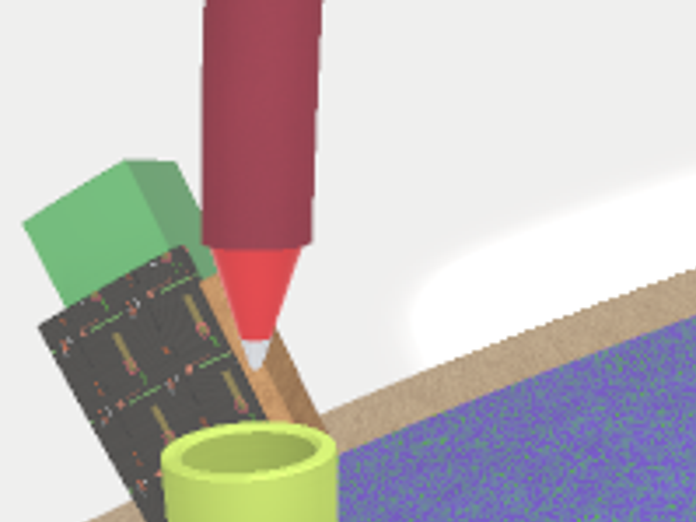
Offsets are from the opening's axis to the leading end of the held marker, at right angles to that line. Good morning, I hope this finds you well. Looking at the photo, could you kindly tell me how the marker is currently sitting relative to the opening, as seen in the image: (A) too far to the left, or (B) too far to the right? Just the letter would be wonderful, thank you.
B

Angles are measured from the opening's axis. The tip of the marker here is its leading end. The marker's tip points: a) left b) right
a

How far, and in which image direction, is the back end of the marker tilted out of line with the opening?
2° to the right

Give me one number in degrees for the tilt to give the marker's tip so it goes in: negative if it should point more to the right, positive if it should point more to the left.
-2°

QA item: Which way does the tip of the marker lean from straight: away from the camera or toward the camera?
The tip leans 5° away from the camera.

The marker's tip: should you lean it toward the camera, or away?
toward
